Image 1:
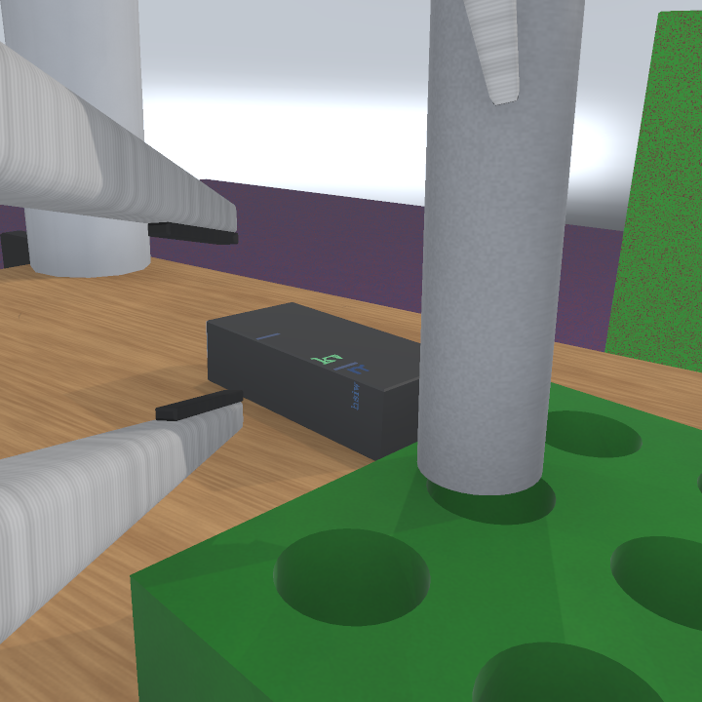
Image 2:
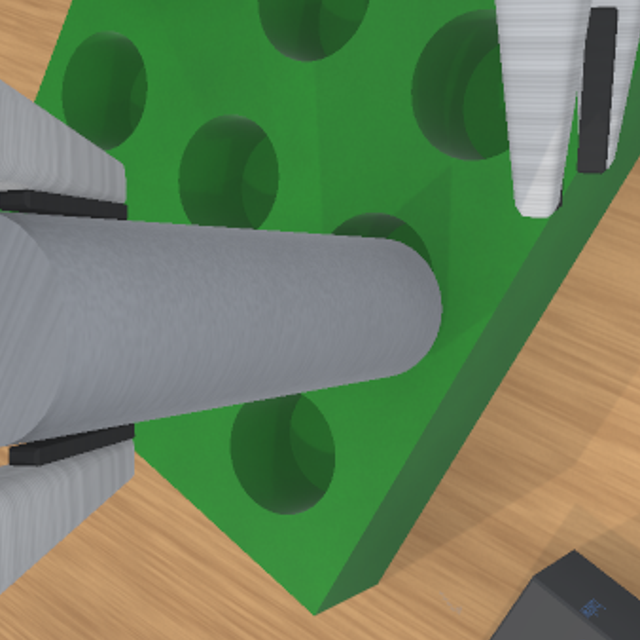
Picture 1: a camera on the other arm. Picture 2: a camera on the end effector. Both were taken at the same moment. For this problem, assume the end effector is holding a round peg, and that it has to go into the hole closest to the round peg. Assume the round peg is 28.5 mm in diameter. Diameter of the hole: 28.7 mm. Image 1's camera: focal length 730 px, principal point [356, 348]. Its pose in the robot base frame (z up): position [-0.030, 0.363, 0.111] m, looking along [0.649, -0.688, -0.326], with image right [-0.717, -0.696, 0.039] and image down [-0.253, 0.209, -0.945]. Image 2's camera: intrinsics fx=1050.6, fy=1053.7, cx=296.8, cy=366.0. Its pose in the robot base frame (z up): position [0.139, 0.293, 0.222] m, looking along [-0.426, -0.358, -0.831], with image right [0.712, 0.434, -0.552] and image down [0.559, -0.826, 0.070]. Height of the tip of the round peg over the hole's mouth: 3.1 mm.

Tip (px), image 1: [479, 464]
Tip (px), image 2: [377, 308]
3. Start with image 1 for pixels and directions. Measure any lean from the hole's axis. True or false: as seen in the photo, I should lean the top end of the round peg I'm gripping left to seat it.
False
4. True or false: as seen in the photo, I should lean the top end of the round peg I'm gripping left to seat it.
False
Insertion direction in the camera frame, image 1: [-0.04, 0.94, 0.33]
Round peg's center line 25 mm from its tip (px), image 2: [316, 311]
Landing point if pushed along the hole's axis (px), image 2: [385, 307]
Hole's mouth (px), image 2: [371, 281]
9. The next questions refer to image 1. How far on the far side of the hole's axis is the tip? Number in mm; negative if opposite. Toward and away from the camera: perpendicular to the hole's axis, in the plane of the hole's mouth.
5.4
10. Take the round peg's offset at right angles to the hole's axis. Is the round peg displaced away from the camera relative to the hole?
Yes
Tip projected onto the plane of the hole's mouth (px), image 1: [477, 476]
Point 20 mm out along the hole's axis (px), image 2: [321, 282]
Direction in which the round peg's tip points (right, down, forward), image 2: [0.52, -0.07, 0.85]
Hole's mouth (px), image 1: [490, 489]
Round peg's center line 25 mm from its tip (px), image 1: [485, 362]
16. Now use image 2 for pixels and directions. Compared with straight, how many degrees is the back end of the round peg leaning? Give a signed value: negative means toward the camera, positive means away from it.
-2°
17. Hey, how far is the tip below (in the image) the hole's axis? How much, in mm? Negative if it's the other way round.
5.5
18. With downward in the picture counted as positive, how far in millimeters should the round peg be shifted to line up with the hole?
-5.5 mm
